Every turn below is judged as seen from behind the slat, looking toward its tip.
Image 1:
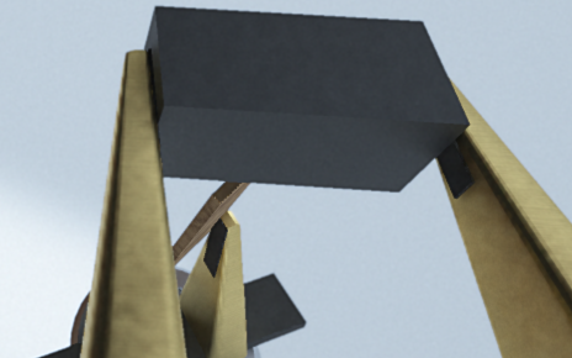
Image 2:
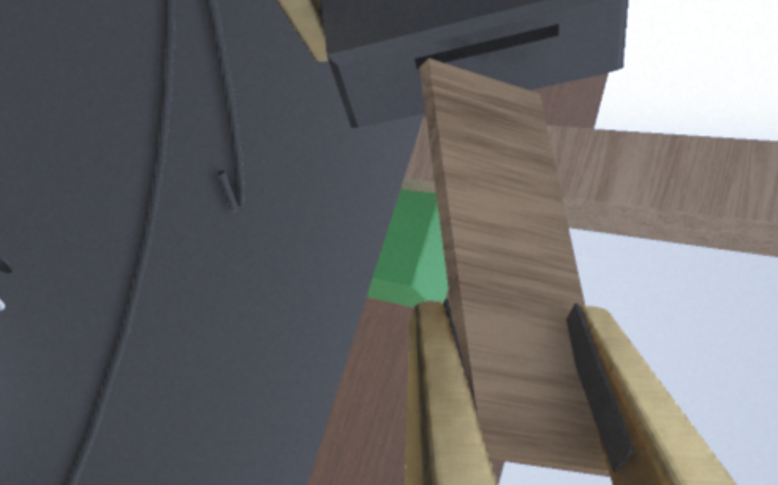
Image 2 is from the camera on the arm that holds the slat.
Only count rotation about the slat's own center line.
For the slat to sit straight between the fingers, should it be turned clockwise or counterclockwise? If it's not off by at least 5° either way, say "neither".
Counterclockwise

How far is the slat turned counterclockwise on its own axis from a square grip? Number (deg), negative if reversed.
-22
